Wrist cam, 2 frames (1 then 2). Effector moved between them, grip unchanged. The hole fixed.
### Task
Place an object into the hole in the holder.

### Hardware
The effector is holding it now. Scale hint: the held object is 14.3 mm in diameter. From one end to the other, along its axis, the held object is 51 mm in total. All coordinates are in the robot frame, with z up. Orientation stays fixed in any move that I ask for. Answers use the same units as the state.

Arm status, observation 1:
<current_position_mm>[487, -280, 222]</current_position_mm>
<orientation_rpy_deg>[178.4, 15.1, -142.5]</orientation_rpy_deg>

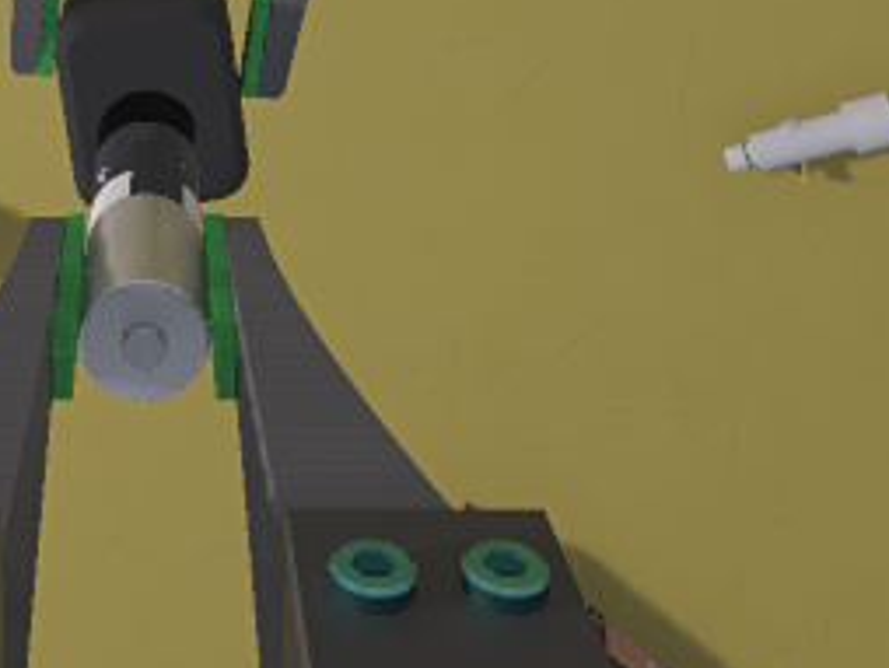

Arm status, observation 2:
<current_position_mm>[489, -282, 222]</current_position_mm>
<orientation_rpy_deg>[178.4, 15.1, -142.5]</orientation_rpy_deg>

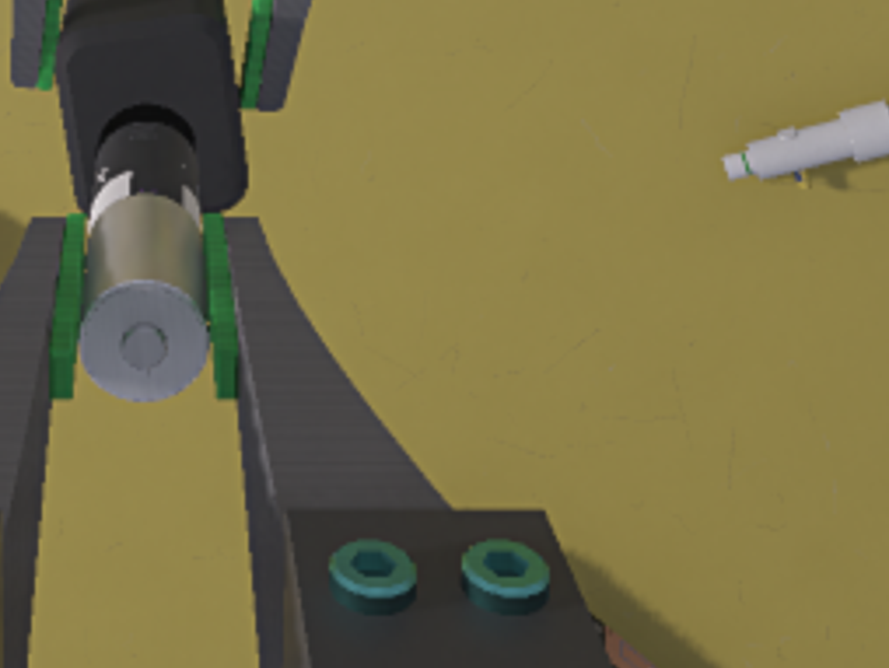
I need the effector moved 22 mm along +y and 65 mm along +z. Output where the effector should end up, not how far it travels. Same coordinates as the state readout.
[489, -260, 287]

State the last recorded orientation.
[178.4, 15.1, -142.5]
